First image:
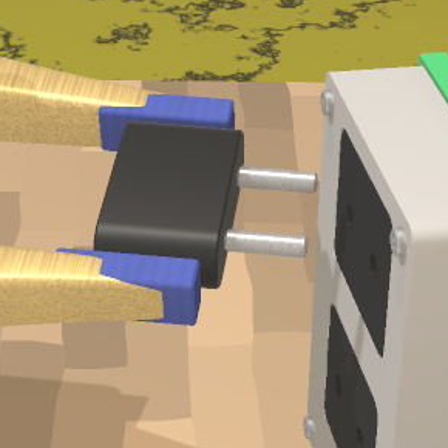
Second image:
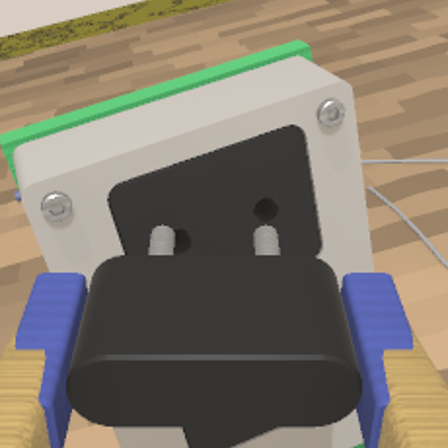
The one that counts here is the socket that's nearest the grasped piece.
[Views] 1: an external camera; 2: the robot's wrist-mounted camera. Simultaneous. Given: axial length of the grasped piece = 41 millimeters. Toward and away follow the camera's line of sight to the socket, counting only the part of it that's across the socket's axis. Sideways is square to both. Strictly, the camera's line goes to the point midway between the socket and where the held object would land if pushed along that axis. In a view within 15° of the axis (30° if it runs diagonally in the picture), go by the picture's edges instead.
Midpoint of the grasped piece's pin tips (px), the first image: (312, 214)
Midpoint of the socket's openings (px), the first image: (361, 241)
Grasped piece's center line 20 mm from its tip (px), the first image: (213, 206)
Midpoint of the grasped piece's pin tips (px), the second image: (214, 233)
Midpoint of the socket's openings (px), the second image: (223, 225)
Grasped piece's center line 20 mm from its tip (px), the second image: (214, 300)
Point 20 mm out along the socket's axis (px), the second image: (259, 275)
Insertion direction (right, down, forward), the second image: [-0.31, -0.43, 0.85]
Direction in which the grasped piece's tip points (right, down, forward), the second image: [0.00, -0.52, 0.86]
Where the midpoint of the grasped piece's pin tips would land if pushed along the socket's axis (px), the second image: (199, 212)
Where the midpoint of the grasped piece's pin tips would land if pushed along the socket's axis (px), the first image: (357, 210)

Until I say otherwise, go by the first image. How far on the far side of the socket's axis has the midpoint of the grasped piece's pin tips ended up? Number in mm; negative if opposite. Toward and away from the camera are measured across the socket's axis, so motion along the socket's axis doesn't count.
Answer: 0.8

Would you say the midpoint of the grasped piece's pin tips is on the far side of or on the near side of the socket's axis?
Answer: Far side

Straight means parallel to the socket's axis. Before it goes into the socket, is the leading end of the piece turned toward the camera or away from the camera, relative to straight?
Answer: toward

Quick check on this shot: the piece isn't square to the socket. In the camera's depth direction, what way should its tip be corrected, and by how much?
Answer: Away from the camera, 16°

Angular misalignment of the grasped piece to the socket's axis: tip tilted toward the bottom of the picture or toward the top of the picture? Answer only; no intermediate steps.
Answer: Down

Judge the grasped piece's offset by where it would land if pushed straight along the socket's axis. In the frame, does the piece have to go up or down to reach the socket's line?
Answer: It has to go down in the frame.

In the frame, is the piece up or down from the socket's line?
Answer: It's up from the line in the frame.

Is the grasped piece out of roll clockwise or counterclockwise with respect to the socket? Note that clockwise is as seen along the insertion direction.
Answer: Clockwise
